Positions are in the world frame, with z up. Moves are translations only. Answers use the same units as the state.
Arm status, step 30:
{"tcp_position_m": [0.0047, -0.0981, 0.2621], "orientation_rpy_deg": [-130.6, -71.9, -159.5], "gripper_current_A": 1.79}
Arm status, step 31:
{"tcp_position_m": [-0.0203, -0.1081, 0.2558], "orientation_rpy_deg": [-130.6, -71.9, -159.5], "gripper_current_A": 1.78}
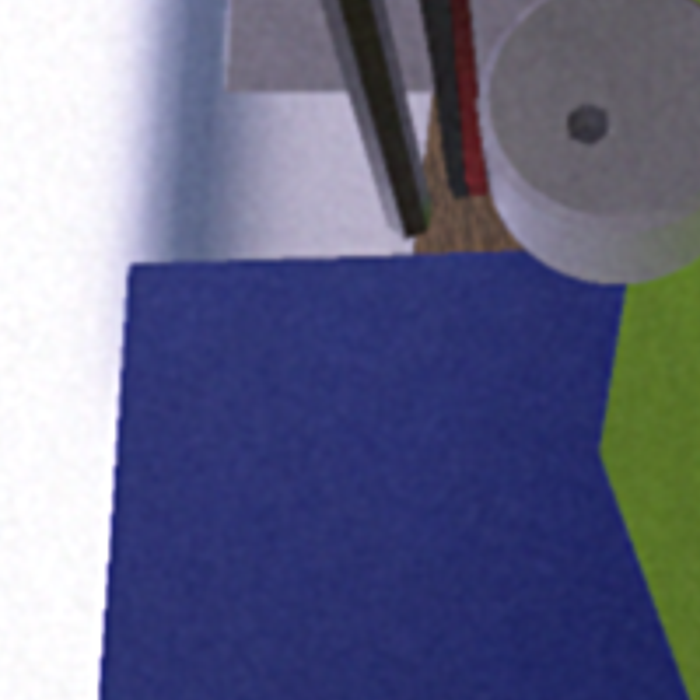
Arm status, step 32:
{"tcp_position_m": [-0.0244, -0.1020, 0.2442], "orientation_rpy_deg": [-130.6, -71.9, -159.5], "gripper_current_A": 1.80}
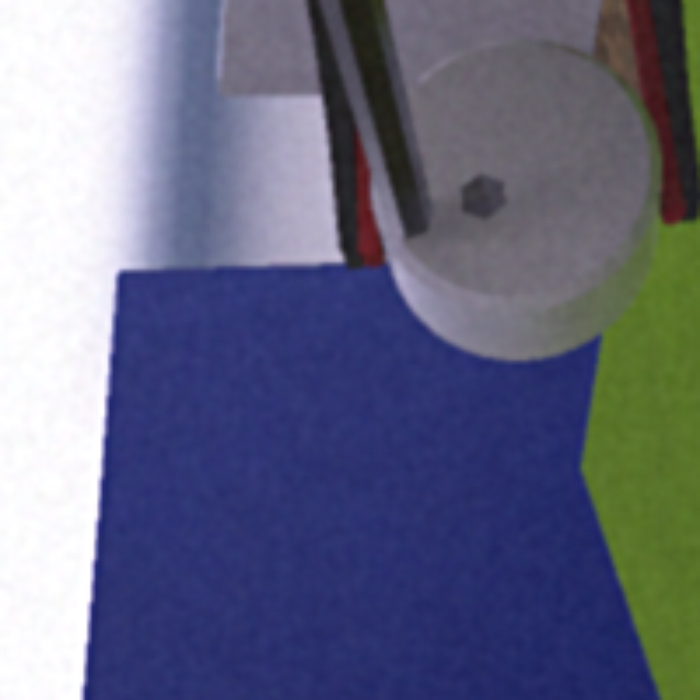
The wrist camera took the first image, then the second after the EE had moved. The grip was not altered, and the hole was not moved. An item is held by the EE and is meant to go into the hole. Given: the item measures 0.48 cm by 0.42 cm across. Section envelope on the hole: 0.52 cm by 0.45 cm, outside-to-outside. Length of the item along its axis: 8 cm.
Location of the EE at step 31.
[-0.0203, -0.1081, 0.2558]

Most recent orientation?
[-130.6, -71.9, -159.5]
